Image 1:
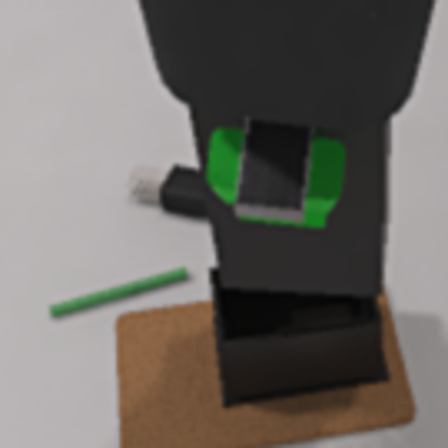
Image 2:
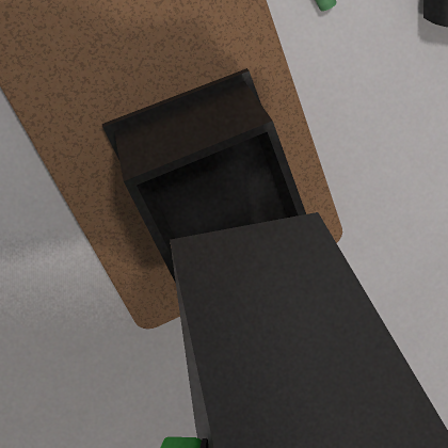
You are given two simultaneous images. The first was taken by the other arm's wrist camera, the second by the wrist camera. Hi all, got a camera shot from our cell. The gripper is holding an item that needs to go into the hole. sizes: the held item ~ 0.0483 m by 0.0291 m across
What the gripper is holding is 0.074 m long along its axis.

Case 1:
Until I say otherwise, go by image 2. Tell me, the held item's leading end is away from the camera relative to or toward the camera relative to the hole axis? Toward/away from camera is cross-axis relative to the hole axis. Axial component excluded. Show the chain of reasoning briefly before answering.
Image 2: tip at [254, 322], hole at [240, 244]
Image 1: tip at [307, 255], hole at [293, 294]
Let g be the gap along the axis, d the offset away from image 2's camera, and s the offset to the right in image 2
s ≈ -3.7 mm
In image 2 it looks 16.3 mm out along the axis: 0.55 g + 0.83 d + 0.02 s = 16.3
In image 1 it looks 5.3 mm across the axis (right is positive): 1.0 d - 0.04 s = 5.3
Solving: g = 22.0 mm, d = 5.2 mm
Answer: away
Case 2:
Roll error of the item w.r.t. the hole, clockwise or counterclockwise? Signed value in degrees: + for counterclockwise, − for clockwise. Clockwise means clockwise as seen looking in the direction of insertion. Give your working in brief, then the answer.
Across its tip, its midline runs from [183, 339] to [320, 307]
Matched to the hole, that would run from [187, 353] to [317, 293]
So it's rolled about 15° clockwise
Answer: -15
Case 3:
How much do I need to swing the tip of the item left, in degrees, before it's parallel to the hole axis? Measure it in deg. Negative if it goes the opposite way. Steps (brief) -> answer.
Tip at [254, 322]
30 mm back along its center line: [290, 428]
If it were straight, that would be at [294, 426]
The difference has a component of 4.7 px left
At about 5.95 px/mm, that's 4.7 / 5.95 = 0.8 mm
Its tail end leans asin(0.8 / 30) = 2° that way, so its tip points right
Answer: +2
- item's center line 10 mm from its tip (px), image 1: [305, 233]
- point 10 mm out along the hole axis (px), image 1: [291, 273]
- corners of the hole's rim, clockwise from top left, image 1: [214, 271], [359, 249], [376, 318], [223, 341]
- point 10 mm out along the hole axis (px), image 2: [250, 267]
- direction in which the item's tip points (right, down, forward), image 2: [-0.37, -0.40, 0.84]
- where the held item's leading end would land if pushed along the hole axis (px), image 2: [232, 267]
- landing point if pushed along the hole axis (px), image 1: [310, 300]
